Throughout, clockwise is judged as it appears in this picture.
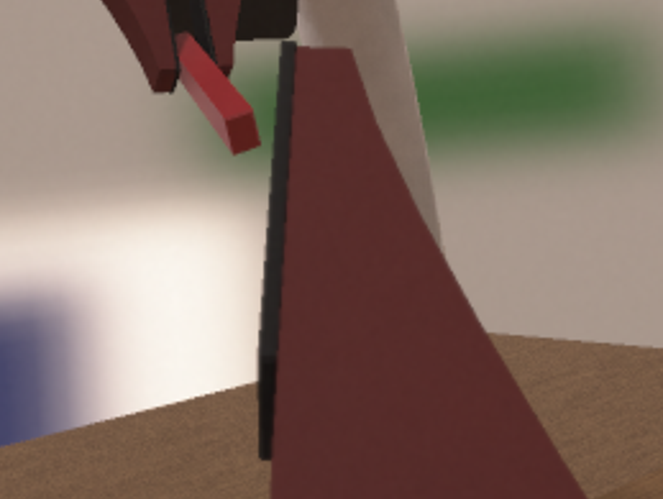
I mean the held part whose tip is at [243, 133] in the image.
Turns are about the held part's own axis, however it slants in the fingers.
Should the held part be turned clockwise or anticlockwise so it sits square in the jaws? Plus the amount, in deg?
Clockwise, 15°
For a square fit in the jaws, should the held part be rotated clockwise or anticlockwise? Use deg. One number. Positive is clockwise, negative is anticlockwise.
15
